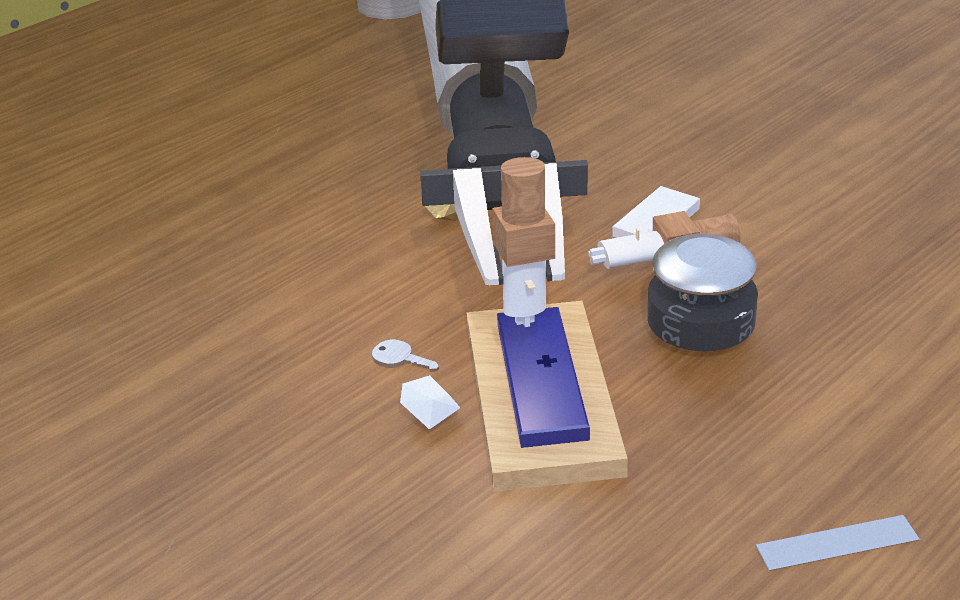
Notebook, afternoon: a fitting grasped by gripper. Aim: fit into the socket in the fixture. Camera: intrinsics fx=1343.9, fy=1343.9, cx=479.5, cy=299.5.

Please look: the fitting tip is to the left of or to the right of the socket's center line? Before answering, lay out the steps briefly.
Leading end at (524, 322), socket at (546, 361)
Gap along the axis ≈ 24.9 mm
Pushed straight in, it lands at (526, 361)
Its miss has a component of 20.2 px to the left
Scale that way ≈ 1.97 px/mm
Offset = 20.2 / 1.97 = 10.3 mm
Answer: Left
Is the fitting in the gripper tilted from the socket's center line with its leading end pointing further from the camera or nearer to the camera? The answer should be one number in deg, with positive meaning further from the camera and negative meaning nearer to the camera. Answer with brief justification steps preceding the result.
Leading end at (524, 322)
50 mm back along its center line: (523, 235)
If it were straight, that would be at (521, 237)
The difference has a component of 2.4 px further from the camera
At about 1.14 px/mm, that's 2.4 / 1.14 = 2.1 mm
Its upper end leans asin(2.1 / 50) = 2° that way, so its leading end points nearer to the camera
Answer: -2
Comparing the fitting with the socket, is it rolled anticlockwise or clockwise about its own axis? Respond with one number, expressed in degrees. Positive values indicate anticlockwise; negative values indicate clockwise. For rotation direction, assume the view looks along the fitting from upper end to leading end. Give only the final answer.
10
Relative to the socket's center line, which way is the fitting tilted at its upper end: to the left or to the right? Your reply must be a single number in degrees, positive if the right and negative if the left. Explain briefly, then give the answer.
Leading end at (524, 322)
50 mm back along its center line: (523, 235)
If it were straight, that would be at (521, 237)
The difference has a component of 2.4 px to the right
At about 2.1 px/mm, that's 2.4 / 2.1 = 1.1 mm
Its upper end leans asin(1.1 / 50) = 1° that way, so its leading end points to the left
Answer: 1
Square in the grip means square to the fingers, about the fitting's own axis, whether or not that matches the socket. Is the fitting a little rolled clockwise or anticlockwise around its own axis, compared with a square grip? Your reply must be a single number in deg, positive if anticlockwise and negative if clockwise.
11
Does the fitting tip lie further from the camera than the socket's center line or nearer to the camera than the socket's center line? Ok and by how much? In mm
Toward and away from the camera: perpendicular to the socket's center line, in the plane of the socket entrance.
0.3 mm further
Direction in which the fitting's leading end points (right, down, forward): [0.03, 0.84, 0.55]
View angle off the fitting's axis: 56 degrees
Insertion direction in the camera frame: [0.05, 0.81, 0.58]
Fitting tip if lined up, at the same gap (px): (545, 321)
